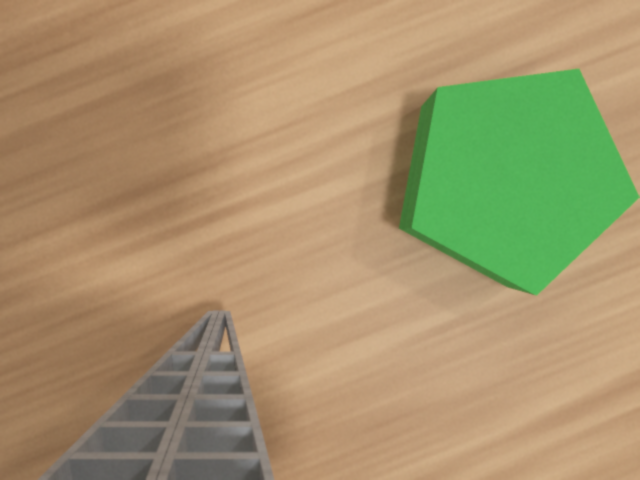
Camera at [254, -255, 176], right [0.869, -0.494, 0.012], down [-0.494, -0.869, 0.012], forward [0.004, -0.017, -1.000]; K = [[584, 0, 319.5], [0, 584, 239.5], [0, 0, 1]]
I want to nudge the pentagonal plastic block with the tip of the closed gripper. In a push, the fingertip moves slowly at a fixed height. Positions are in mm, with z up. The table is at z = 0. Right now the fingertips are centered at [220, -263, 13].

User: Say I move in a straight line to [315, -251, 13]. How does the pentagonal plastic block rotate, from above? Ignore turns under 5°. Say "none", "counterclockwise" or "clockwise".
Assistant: clockwise

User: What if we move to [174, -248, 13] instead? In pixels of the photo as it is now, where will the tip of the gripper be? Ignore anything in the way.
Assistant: [49, 352]
